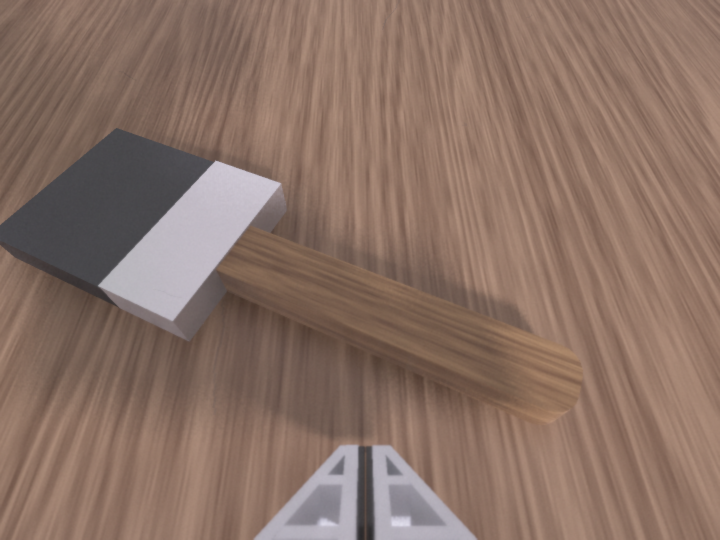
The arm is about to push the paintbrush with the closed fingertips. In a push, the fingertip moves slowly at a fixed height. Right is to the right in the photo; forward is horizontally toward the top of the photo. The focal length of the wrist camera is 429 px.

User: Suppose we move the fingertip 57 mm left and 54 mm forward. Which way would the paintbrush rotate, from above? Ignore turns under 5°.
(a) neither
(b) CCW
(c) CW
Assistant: c

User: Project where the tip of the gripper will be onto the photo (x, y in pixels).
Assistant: (172, 266)
